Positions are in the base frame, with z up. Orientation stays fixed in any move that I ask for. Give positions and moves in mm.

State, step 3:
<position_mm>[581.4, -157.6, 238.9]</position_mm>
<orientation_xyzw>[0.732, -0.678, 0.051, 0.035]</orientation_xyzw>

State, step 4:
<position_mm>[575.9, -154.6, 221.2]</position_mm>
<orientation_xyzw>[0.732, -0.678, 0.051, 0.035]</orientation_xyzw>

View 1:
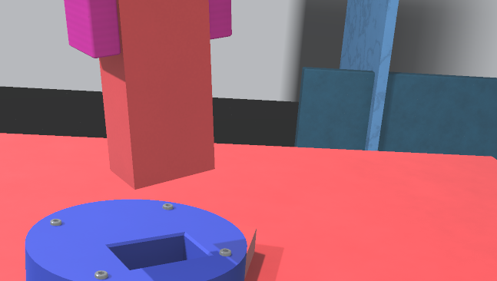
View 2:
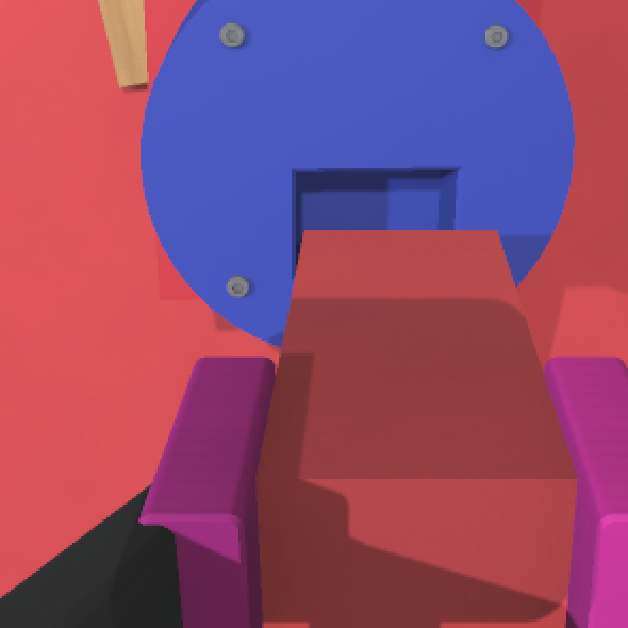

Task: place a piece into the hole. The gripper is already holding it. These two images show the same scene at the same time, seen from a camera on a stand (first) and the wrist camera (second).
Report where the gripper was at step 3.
[581.4, -157.6, 238.9]
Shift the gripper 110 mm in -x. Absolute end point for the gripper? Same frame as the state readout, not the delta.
[465.9, -154.6, 221.2]
